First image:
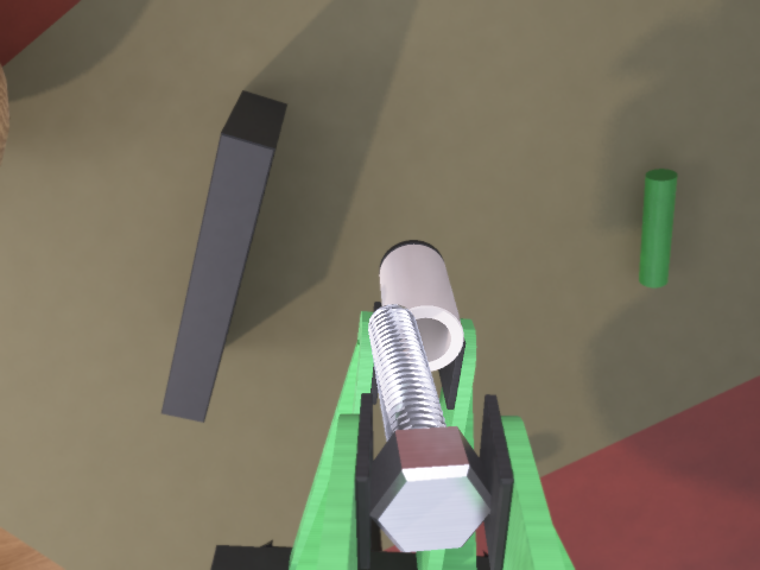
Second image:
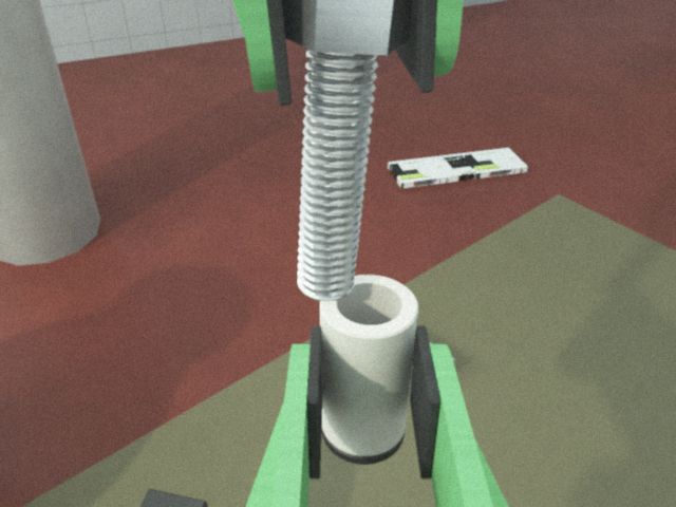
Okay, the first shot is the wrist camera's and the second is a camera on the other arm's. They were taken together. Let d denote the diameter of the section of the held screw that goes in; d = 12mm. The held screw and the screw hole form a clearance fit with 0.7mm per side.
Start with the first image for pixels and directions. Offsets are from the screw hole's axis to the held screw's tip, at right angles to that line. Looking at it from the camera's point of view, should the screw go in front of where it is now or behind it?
behind

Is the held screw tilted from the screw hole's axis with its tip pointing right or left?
left

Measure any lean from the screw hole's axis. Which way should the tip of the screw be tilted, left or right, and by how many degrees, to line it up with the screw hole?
Right, 4 degrees
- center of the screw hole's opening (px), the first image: [424, 340]
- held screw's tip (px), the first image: [391, 323]
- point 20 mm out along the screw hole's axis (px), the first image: [433, 389]
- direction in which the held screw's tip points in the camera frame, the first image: [-0.10, -0.47, 0.88]
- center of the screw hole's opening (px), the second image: [369, 303]
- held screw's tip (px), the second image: [325, 284]
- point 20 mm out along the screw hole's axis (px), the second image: [373, 218]
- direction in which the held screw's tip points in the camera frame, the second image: [-0.07, 0.82, 0.56]
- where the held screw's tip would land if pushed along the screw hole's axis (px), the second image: [325, 288]
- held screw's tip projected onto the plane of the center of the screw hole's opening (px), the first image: [391, 322]
